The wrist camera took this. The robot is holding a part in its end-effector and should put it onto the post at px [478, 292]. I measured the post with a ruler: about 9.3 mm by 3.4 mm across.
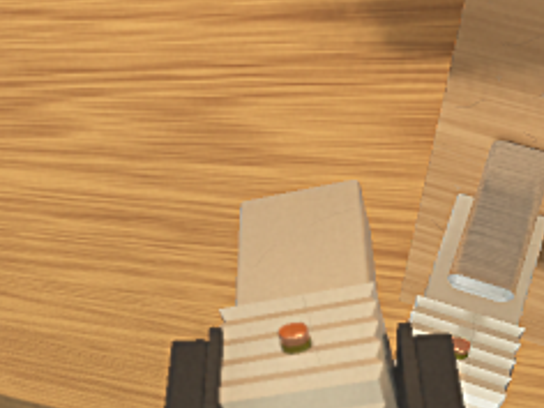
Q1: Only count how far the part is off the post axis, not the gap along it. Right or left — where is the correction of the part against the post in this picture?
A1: Right
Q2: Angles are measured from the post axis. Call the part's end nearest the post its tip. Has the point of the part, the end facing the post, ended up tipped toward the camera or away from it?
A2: Away from it
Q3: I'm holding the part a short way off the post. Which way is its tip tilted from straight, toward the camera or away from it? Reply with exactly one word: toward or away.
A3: away
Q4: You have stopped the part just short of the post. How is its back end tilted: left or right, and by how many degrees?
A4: Right, 17°
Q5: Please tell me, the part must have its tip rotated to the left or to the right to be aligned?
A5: To the right.
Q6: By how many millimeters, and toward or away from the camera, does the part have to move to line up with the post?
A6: 16 mm away from the camera.
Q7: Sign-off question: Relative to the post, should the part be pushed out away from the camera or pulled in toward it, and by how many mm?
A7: Out away from the camera, 16 mm
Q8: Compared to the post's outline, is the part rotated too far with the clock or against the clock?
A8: against
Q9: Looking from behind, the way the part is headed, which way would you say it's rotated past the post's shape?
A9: Counterclockwise.
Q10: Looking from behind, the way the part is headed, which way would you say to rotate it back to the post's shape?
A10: Clockwise.
